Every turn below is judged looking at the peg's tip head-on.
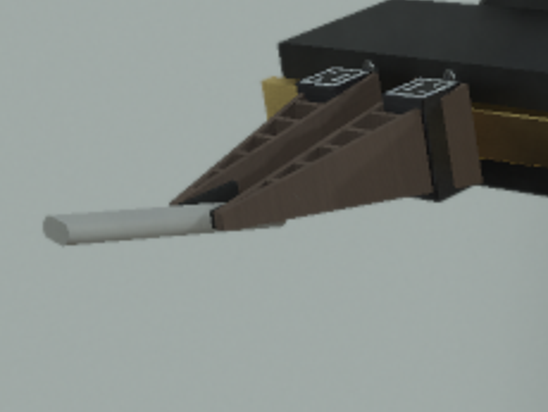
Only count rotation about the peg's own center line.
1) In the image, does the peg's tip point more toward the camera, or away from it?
Toward
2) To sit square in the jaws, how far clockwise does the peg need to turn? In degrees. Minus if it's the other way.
-12
